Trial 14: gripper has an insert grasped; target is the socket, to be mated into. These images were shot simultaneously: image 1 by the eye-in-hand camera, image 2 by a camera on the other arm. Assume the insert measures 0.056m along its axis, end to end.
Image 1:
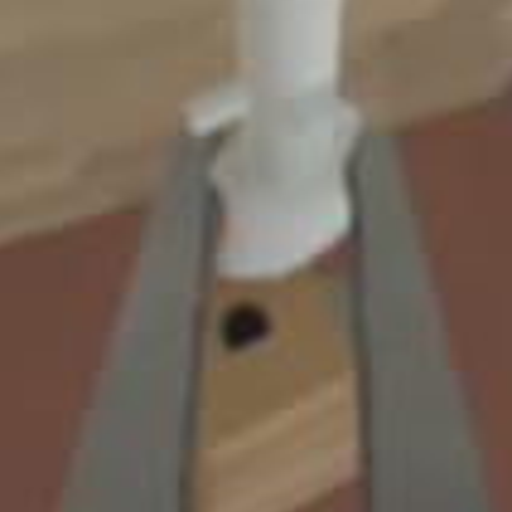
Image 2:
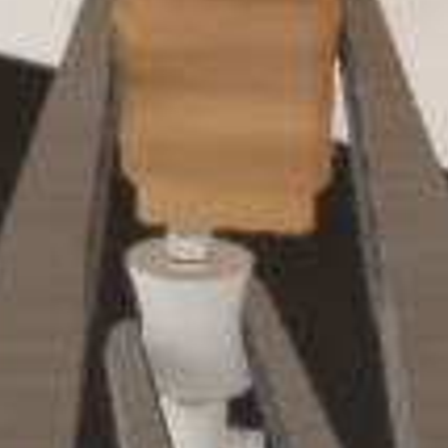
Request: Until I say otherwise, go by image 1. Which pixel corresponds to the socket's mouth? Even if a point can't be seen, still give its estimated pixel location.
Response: [245, 329]

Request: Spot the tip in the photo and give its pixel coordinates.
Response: [284, 256]

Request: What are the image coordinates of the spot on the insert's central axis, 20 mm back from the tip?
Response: [286, 168]

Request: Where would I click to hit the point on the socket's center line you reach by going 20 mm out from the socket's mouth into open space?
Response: [241, 245]

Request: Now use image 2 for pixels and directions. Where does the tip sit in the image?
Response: [188, 227]

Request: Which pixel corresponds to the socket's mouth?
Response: [230, 154]

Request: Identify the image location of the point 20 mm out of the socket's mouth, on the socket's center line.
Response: [230, 280]

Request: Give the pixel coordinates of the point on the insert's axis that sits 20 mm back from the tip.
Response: [191, 350]

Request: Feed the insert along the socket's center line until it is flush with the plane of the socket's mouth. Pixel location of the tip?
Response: [186, 149]

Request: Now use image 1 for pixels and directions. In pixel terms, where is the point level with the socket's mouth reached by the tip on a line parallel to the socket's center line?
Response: [284, 306]

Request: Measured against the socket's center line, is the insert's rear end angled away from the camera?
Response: no

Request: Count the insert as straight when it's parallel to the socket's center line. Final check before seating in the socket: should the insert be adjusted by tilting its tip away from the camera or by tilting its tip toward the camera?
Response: It should be adjusted by tilting its tip 2° toward the camera.

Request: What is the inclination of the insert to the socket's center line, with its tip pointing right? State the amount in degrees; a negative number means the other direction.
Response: 0

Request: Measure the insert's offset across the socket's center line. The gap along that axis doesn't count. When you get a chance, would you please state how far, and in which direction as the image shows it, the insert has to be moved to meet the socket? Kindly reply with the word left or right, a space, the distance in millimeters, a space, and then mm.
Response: left 4.3 mm

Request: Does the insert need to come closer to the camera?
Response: Yes.
